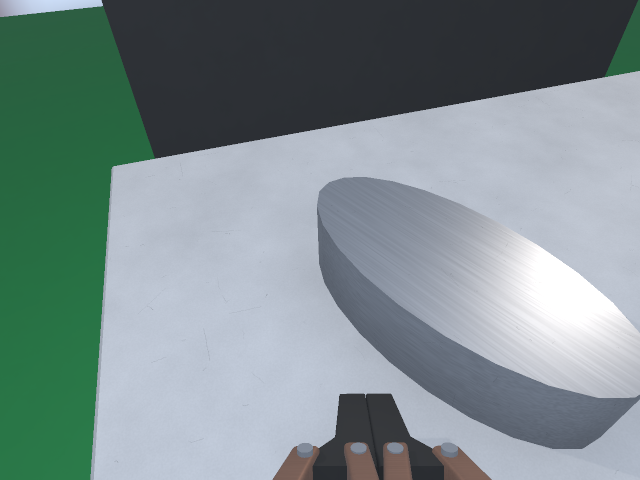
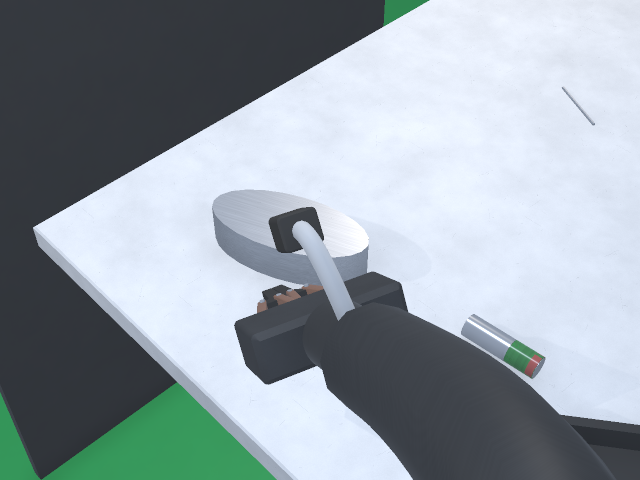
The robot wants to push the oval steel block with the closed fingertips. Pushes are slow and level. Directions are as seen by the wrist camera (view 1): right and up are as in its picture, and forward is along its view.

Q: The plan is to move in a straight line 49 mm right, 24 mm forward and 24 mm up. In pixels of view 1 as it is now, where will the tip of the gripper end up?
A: [475, 329]

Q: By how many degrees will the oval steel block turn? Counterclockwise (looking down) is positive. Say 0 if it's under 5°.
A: 26

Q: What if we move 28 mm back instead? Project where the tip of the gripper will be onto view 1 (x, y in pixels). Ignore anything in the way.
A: [375, 445]

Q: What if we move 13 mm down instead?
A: [365, 445]

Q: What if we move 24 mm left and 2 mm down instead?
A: [299, 415]
